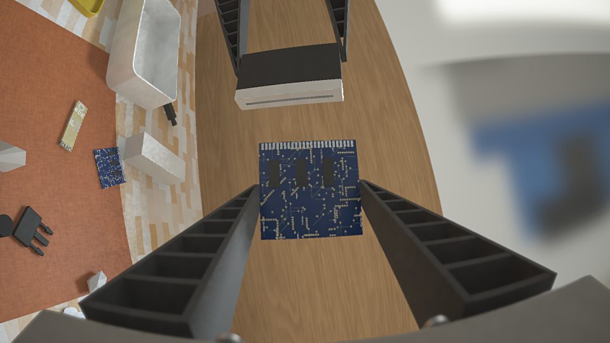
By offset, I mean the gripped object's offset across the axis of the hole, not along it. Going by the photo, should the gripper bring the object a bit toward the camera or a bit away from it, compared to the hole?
A bit away from the camera, 2.2 mm.
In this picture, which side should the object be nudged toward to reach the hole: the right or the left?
It should be nudged toward the left.
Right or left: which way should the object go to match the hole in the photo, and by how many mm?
Left, 11.6 mm
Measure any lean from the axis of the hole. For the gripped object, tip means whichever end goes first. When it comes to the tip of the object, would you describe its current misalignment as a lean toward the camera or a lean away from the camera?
Toward
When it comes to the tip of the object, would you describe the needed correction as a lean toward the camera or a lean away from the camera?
Away
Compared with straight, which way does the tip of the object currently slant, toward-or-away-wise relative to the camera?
Toward the camera
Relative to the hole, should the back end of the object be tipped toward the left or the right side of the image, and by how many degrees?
Toward the left side, 4 degrees
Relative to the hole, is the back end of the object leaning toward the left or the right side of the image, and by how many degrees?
Toward the right side, 4 degrees
